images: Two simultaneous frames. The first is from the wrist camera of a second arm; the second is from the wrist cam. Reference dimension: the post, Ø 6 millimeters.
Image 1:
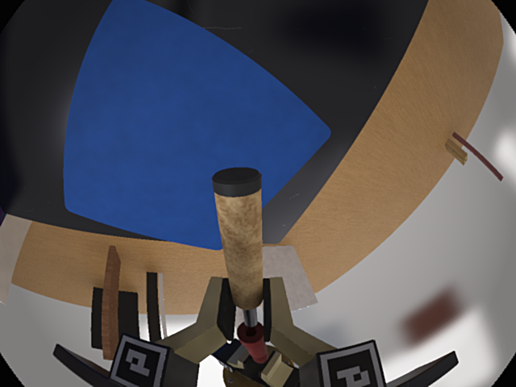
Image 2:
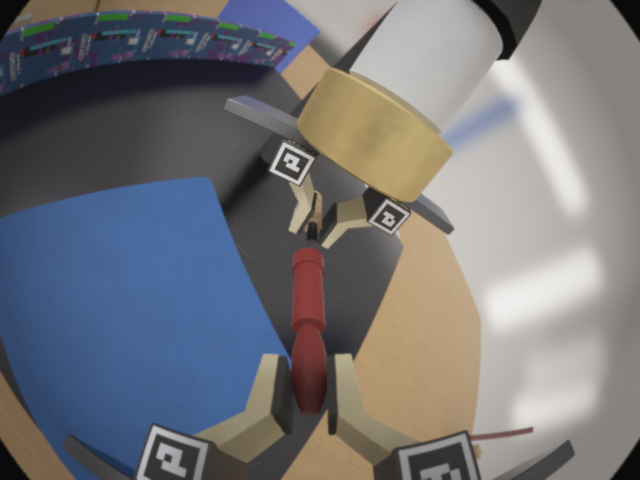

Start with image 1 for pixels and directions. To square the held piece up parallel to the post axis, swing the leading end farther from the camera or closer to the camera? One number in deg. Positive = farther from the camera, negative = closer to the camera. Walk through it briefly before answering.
Leading end at (250, 331)
50 mm back along its center line: (259, 354)
If it were straight, that would be at (254, 357)
The difference has a component of 2.1 px farther from the camera
At about 1.21 px/mm, that's 2.1 / 1.21 = 1.7 mm
Its back end leans asin(1.7 / 50) = 2° that way, so its leading end points closer to the camera
=> 2
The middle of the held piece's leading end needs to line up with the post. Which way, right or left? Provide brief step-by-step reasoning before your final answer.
Leading end at (250, 331), post at (250, 321)
Gap along the axis ≈ 13.0 mm
Pushed straight on, it lands at (248, 320)
Its miss has a component of 2.0 px left
Scale that way ≈ 2.24 px/mm
Offset = 2.0 / 2.24 = 0.9 mm
=> right
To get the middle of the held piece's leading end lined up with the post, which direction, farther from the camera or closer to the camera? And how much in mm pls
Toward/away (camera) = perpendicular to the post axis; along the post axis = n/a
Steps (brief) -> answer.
Image 1: leading end at (250, 331), post at (250, 321)
Image 2: leading end at (308, 259), post at (311, 244)
Let g be the gap along the axis, d the offset away from image 1's camera, and s the offset to the right in image 1
s ≈ -0.9 mm
In image 1 it looks 5.4 mm out along the axis: 0.46 g - 0.89 d - 0.01 s = 5.4
In image 2 it looks 7.2 mm out along the axis: 0.54 g + 0.7 d + 0.46 s = 7.2
Solving: g = 13.1 mm, d = 0.7 mm
=> 0.7 mm closer
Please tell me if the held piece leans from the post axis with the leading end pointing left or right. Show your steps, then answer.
Leading end at (250, 331)
50 mm back along its center line: (259, 354)
If it were straight, that would be at (254, 357)
The difference has a component of 5.8 px right
At about 1.43 px/mm, that's 5.8 / 1.43 = 4.1 mm
Its back end leans asin(4.1 / 50) = 5° that way, so its leading end points left
=> left
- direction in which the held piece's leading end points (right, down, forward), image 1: [-0.10, -0.89, -0.44]
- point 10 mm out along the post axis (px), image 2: (310, 255)
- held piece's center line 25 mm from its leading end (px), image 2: (308, 301)
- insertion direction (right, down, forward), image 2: [0.00, -0.52, 0.85]
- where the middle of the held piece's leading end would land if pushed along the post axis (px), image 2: (309, 244)
